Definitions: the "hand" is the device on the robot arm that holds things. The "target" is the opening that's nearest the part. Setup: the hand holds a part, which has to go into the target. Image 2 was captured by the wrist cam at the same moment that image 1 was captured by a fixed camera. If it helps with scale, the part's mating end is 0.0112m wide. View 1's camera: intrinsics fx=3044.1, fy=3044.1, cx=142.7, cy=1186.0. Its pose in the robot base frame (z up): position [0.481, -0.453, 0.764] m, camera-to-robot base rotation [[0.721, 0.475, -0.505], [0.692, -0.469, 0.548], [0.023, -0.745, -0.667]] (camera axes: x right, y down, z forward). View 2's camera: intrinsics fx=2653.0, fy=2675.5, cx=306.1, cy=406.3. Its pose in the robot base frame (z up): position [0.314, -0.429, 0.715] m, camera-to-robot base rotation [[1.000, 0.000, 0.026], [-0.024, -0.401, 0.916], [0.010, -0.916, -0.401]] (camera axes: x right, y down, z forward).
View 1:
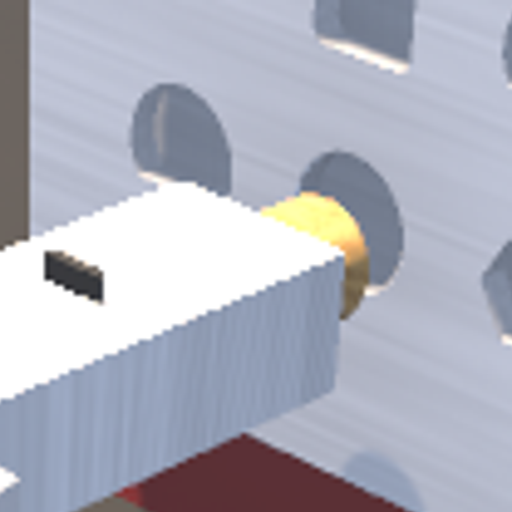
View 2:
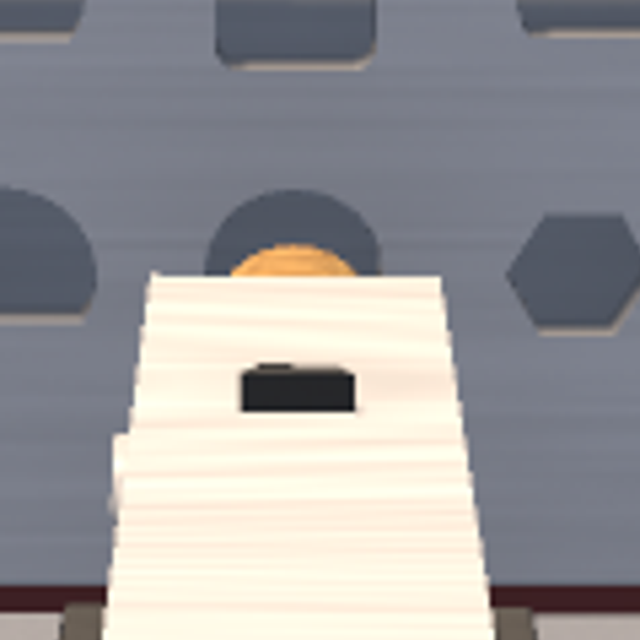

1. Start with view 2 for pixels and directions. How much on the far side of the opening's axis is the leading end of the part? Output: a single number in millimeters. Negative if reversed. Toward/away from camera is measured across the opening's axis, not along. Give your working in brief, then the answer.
View 2: tip at [293, 318], opening at [293, 274]
View 1: tip at [324, 257], opening at [348, 224]
Let g be the gap along the axis, d the offset away from view 2's camera, and s the offset to the right in view 2
s ≈ -0.2 mm
In view 2 it looks 3.1 mm out along the axis: 0.36 g + 0.93 d = 3.1
In view 1 it looks 3.0 mm out along the axis: 0.71 g + 0.37 d - 0.6 s = 3.0
Solving: g = 2.9 mm, d = 2.2 mm
Final answer: 2.2
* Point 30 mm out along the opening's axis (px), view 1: [110, 331]
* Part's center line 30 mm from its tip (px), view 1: [80, 361]
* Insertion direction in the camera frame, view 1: [0.69, -0.47, 0.55]
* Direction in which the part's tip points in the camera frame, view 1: [0.70, -0.45, 0.55]
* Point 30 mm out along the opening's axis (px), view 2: [303, 453]
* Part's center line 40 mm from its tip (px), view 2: [296, 579]
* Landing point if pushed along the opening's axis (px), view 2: [293, 303]
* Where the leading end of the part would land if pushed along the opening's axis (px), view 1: [346, 247]
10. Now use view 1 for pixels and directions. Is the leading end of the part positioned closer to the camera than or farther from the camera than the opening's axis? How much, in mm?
Farther, 1.3 mm
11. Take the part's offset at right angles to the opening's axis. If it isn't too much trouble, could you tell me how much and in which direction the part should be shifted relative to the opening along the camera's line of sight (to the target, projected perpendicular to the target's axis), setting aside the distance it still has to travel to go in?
1.3 mm toward the camera
